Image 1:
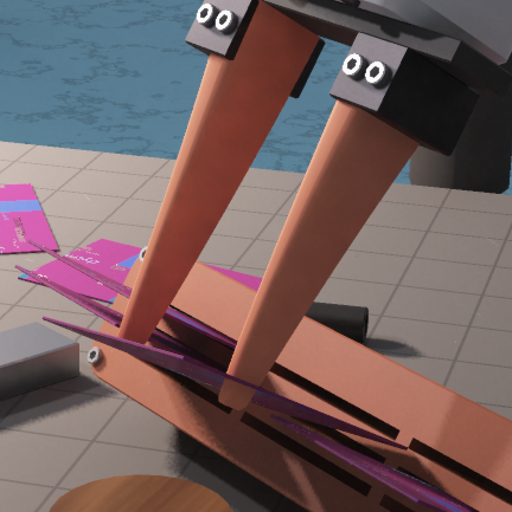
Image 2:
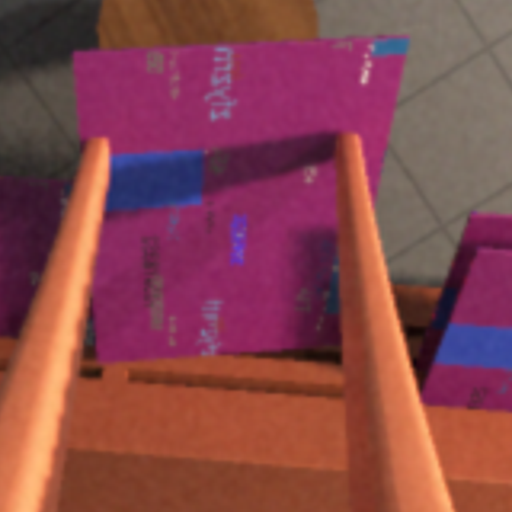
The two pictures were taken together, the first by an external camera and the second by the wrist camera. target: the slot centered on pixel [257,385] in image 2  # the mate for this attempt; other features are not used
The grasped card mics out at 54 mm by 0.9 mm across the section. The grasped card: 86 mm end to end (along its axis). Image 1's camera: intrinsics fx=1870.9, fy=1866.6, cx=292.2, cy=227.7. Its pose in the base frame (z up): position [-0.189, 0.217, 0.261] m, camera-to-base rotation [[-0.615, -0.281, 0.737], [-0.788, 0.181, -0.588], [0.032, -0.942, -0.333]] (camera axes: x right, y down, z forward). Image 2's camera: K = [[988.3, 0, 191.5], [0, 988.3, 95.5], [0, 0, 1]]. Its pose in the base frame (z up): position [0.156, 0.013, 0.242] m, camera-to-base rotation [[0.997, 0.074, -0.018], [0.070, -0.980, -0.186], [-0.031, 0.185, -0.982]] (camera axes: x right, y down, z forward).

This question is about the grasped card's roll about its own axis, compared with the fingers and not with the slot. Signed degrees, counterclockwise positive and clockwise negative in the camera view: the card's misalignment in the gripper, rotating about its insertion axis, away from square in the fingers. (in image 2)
9°
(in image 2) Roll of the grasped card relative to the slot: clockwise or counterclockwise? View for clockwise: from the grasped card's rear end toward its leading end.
counterclockwise
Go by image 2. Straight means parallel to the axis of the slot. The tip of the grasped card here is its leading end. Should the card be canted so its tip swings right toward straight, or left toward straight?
Left
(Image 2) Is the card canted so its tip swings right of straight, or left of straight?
Right
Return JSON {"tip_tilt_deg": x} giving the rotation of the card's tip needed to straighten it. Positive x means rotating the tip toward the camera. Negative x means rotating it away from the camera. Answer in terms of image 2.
{"tip_tilt_deg": -2}
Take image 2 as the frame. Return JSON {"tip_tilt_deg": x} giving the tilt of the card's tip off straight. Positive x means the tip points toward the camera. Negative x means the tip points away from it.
{"tip_tilt_deg": 2}
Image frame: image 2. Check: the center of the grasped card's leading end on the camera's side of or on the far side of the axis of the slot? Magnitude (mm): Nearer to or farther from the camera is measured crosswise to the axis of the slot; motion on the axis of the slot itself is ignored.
5.4 mm to the far side
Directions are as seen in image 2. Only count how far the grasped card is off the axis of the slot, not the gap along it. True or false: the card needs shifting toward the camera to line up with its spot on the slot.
True
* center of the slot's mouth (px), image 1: (330, 398)
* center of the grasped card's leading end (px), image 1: (334, 427)
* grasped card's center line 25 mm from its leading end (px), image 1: (274, 403)
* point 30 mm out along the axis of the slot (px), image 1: (258, 364)
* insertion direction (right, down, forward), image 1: [0.64, 0.36, 0.67]
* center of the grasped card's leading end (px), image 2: (222, 352)
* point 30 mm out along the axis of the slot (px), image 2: (271, 304)
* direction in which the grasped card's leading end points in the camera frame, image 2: [-0.02, 0.74, 0.67]
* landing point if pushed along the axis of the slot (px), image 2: (222, 357)
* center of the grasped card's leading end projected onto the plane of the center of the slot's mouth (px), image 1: (338, 429)
